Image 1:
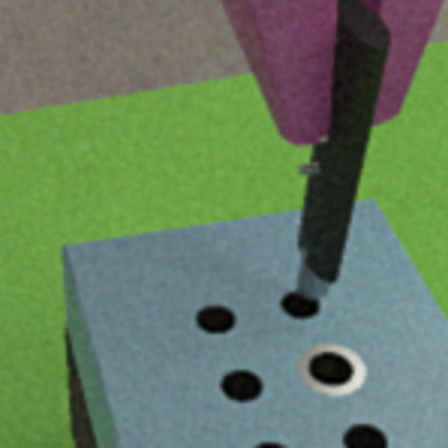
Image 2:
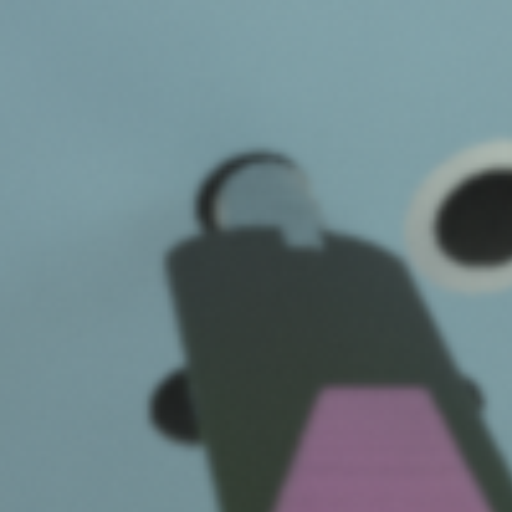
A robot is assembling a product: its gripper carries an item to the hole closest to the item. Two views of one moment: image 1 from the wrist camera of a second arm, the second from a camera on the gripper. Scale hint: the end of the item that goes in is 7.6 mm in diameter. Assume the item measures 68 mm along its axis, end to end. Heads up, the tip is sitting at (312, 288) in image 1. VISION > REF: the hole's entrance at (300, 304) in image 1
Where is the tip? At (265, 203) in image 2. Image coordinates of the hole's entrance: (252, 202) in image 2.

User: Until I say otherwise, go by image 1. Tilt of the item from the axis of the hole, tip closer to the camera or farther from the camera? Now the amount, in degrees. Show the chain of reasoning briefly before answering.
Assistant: If it were straight, the item would be seen about 47° from end-on
It's seen about 49° from end-on
Its tail end leans 49 - 47 = 2° farther from the camera, so its tip points closer to the camera
Final answer: closer, 2 degrees
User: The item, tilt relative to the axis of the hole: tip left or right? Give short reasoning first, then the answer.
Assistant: Tip at (312, 288)
50 mm back along its center line: (347, 101)
If it were straight, that would be at (339, 106)
The difference has a component of 6.8 px right
At about 5.1 px/mm, that's 6.8 / 5.1 = 1.3 mm
Its tail end leans asin(1.3 / 50) = 1° that way, so its tip points left
Final answer: left
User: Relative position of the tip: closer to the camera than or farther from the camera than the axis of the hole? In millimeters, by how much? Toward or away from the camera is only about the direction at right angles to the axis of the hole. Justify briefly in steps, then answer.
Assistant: Image 1: tip at (312, 288), hole at (300, 304)
Image 2: tip at (265, 203), hole at (252, 202)
Let g be the gap along the axis, d the offset away from image 1's camera, and s the offset to the right in image 1
s ≈ 2.1 mm
In image 1 it looks 4.0 mm out along the axis: 0.71 g + 0.7 d = 4.0
In image 2 it looks 0.4 mm out along the axis: 0.57 g - 0.66 d - 0.49 s = 0.4
Solving: g = 4.2 mm, d = 1.5 mm
Final answer: farther, 1.5 mm
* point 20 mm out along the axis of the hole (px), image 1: (309, 239)
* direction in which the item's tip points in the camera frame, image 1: [-0.07, 0.75, 0.65]
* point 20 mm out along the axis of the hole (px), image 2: (307, 353)
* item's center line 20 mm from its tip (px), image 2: (317, 349)
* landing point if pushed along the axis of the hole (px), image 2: (254, 175)
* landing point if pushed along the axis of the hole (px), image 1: (310, 301)
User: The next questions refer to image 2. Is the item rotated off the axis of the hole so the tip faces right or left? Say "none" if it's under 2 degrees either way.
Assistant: none
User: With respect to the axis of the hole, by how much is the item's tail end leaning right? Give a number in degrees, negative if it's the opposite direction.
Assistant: 0
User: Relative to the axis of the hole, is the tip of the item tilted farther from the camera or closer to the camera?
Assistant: farther
